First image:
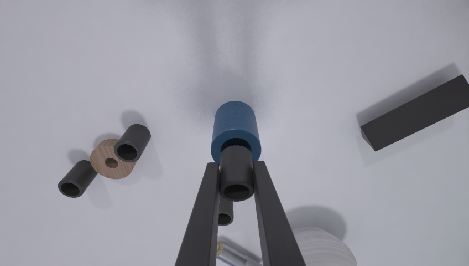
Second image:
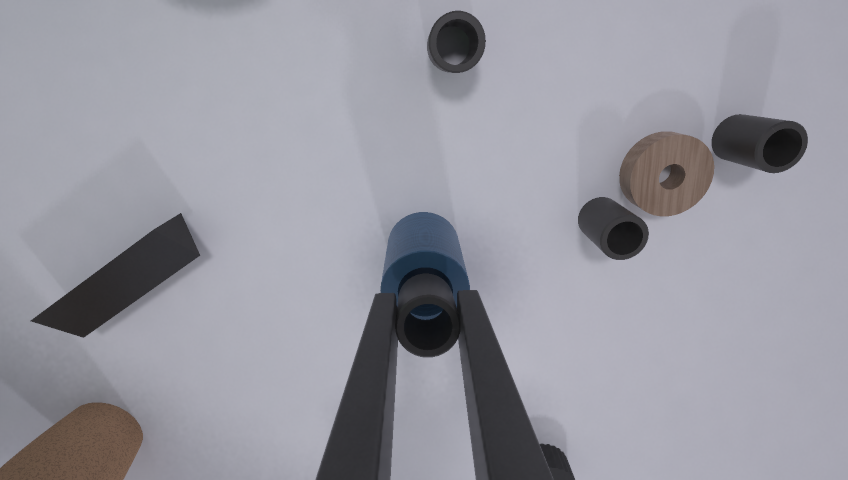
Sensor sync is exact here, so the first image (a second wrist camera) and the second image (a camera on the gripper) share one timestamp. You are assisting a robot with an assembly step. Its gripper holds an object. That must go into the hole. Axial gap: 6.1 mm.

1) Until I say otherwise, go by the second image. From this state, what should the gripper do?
Swing the object's back end 12° away from the camera, pivoting on its leading end. Then push it straight in.
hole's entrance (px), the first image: (236, 151)
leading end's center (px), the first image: (236, 156)
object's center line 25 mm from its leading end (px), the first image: (236, 188)
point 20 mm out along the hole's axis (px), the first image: (236, 170)
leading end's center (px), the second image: (425, 300)
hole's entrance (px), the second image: (425, 292)
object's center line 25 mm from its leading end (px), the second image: (427, 324)
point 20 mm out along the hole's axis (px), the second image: (426, 320)
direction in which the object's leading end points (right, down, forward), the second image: [-0.03, -0.15, 0.99]
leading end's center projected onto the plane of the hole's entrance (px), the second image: (425, 292)
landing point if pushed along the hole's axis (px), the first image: (236, 151)
